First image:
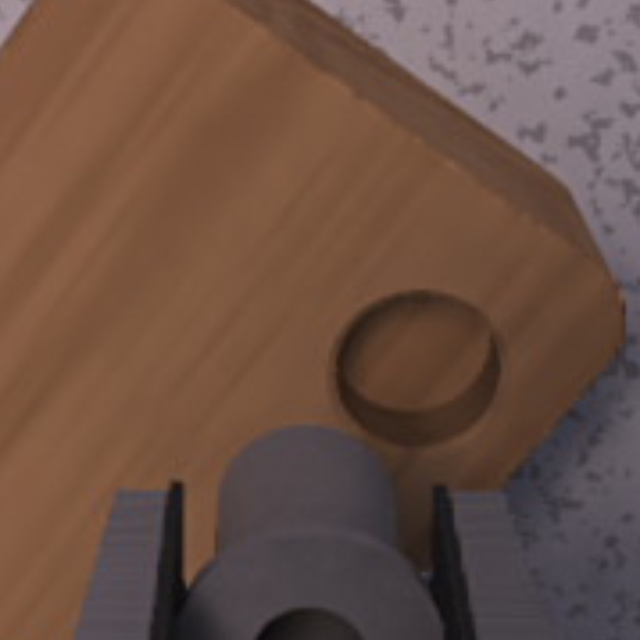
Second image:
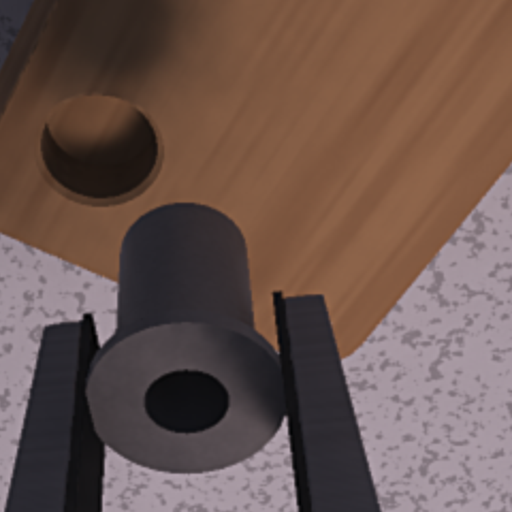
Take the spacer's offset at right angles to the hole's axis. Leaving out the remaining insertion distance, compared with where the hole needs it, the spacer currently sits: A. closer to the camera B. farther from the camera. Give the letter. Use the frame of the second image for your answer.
A

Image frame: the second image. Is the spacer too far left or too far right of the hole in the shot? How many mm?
Right, 11.4 mm

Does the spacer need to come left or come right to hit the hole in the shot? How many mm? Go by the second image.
Left, 11.4 mm

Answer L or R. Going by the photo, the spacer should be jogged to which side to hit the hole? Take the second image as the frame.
L
